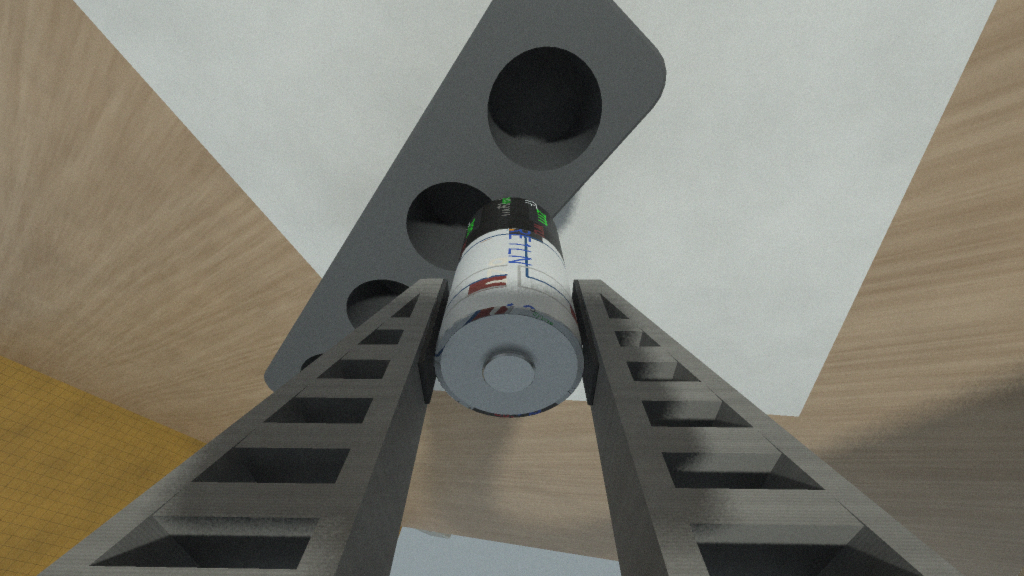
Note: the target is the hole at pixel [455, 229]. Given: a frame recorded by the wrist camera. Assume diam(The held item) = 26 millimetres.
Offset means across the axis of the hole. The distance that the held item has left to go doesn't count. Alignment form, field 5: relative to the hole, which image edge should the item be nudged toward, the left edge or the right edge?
Left edge

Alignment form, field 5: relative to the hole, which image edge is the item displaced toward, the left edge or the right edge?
Right edge
